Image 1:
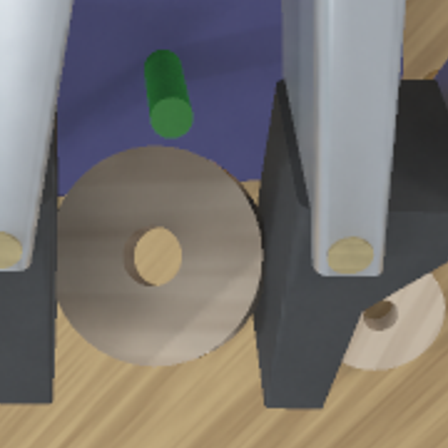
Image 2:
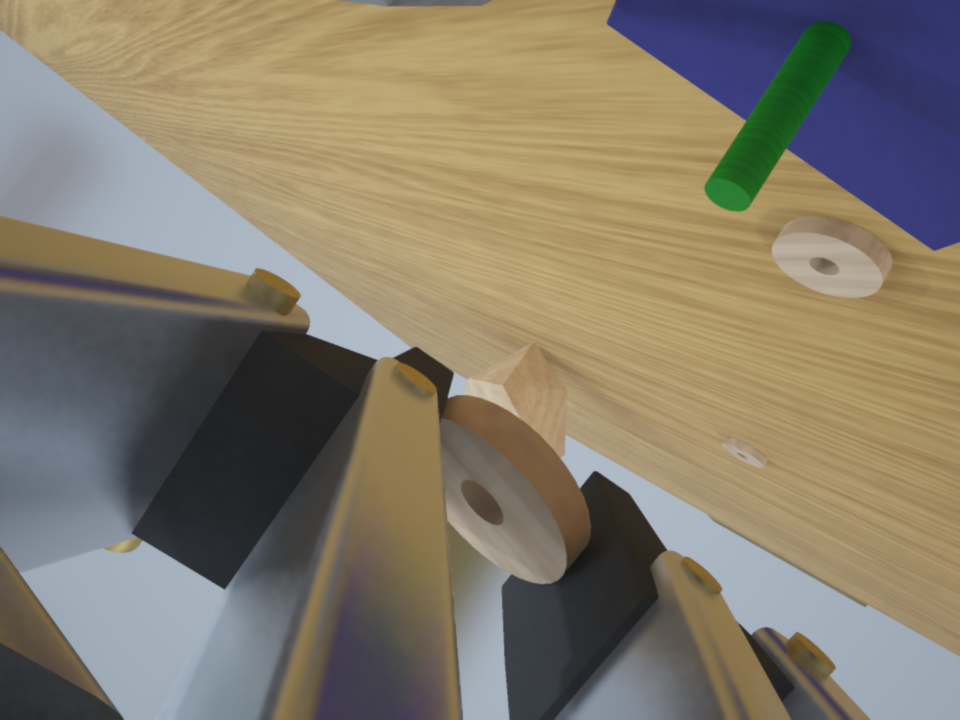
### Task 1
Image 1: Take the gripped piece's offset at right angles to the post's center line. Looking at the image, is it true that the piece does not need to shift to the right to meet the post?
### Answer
No

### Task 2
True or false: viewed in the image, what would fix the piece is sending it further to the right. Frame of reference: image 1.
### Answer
True

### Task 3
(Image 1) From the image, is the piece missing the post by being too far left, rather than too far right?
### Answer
Yes

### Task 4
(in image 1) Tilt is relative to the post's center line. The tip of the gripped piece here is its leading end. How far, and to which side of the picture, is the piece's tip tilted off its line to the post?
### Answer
13° to the right

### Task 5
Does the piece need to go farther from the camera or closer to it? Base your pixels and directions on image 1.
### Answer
Closer to the camera, by 0.6 mm.

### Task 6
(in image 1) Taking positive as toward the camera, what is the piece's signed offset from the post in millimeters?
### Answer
-0.6 mm

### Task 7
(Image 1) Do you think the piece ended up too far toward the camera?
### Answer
No

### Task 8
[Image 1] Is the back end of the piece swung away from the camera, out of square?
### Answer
No
